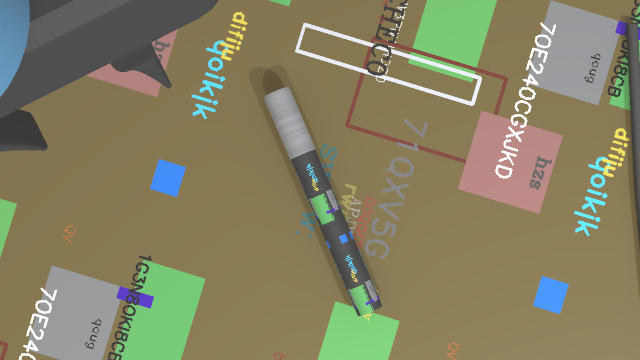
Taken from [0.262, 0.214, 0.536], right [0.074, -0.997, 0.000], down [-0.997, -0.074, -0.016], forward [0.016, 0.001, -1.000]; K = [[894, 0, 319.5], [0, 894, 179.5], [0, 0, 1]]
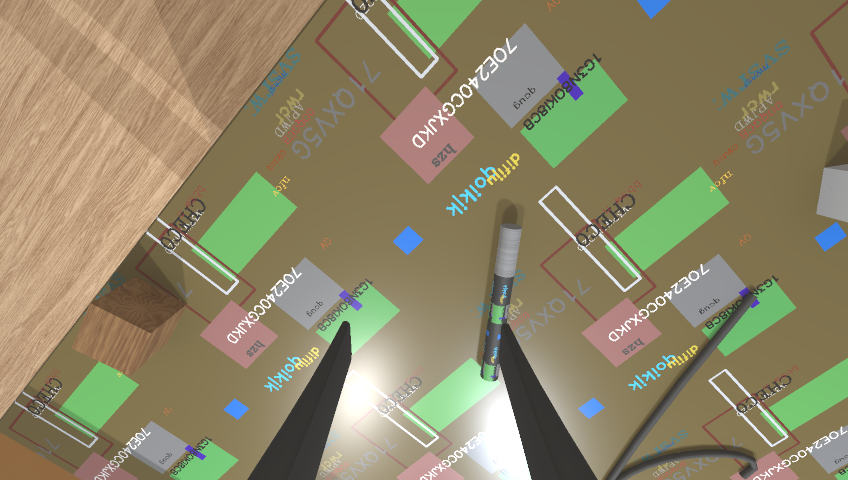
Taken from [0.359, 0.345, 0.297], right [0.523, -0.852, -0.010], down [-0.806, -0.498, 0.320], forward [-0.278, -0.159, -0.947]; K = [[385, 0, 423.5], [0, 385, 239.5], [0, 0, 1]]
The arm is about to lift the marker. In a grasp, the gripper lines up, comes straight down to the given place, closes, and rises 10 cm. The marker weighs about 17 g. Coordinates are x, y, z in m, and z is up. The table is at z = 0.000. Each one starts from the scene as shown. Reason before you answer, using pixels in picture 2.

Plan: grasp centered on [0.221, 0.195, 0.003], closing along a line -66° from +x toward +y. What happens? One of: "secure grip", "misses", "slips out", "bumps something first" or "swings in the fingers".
Open fingertips: [460, 340] and [519, 347]
Their height above the table: 0.003 m
Way in: clear.
The fingers overlap it by 0.013 m from their tips.
Width at the pads: 0.015 m
Once gripped, the pads press on it head-on.
Weight: about 17 g
Center of mass: [499, 305], 0.041 m horizontally from the middle of where it's gripped
The pads can hold that.
Answer: secure grip

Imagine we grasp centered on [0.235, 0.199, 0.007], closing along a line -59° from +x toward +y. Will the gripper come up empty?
Open fingertips: [465, 331] and [526, 332]
Their height above the table: 0.007 m
Way in: clear.
The fingers overlap it by 0.009 m from their tips.
Width at the pads: 0.016 m
Once gripped, the pads press on it head-on.
Weight: about 17 g
Center of mass: [499, 305], 0.026 m horizontally from the middle of where it's gripped
The pads can hold that.
Answer: No

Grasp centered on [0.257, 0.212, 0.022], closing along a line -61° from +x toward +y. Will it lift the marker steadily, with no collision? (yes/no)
Open fingertips: [468, 313] and [534, 317]
Their height above the table: 0.022 m
Way in: clear.
Between the pads: nothing. They close 0.006 m short of it.
Answer: no

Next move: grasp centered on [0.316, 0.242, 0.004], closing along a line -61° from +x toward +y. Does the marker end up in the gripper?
Open fingertips: [476, 228] and [543, 231]
Their height above the table: 0.004 m
Way in: clear.
The fingers overlap it by 0.012 m from their tips.
Width at the pads: 0.015 m
Once gripped, the pads press on it head-on.
Weight: about 17 g
Center of mass: [499, 305], 0.065 m horizontally from the middle of where it's gripped
The pads can hold that.
Answer: Yes

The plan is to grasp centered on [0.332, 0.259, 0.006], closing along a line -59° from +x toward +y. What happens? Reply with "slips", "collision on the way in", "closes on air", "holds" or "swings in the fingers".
Open fingertips: [469, 202] and [538, 203]
Their height above the table: 0.006 m
Way in: clear.
Between the pads: nothing. They close 0.009 m to the side of it.
Answer: closes on air
